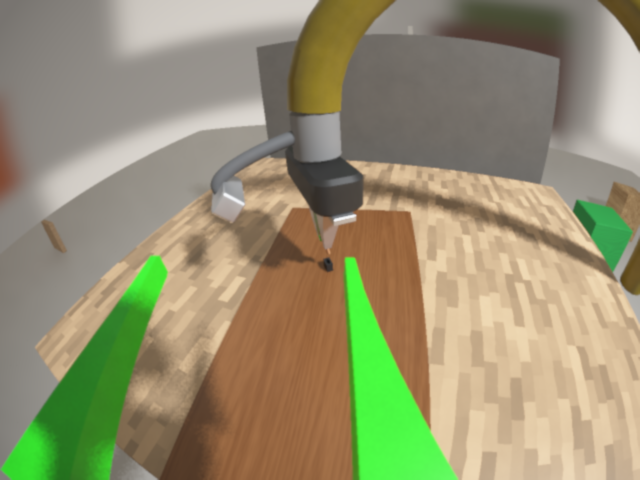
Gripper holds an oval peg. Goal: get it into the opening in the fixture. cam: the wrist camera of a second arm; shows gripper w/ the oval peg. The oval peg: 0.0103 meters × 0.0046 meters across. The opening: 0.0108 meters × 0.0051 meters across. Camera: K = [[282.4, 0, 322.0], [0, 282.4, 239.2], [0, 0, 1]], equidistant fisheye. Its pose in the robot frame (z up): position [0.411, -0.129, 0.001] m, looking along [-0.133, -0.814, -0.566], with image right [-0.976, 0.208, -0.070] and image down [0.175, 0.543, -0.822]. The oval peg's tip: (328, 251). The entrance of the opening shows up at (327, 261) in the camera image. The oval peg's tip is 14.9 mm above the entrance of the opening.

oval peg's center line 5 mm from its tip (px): (327, 249)
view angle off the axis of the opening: 51 degrees
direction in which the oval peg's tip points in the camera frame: [0.26, 0.70, 0.66]
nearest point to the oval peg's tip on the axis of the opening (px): (327, 251)
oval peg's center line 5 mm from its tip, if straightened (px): (327, 248)
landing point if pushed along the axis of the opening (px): (328, 261)
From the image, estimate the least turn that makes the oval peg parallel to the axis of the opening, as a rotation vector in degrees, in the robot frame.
[6, -13, 0]
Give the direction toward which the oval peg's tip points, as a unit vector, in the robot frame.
[-0.22, -0.10, -0.97]
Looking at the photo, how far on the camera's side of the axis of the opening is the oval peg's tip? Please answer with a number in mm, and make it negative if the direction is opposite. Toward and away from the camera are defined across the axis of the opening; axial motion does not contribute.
1.1
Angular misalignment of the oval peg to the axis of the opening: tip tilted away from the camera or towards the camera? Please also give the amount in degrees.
Unclear from this view: probably between 21 degrees towards and 15 degrees away. A closer look or another angle would help.
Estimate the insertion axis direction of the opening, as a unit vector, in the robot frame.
[0.00, 0.00, -1.00]
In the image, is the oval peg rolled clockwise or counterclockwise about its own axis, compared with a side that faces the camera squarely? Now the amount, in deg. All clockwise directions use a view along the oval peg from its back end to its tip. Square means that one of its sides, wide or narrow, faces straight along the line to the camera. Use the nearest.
Hard to tell from this view: somewhere between 31 degrees clockwise and 13 degrees counterclockwise. A closer look or another angle would help.
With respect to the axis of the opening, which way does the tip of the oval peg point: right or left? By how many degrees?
Can't tell exactly from this view: probably between 12 degrees left and 24 degrees right. I'd look again from closer, or from another side.
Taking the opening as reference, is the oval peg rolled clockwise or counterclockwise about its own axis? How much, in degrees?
Can't tell exactly from this view: probably between 31 degrees clockwise and 14 degrees counterclockwise. I'd look again from closer, or from another side.
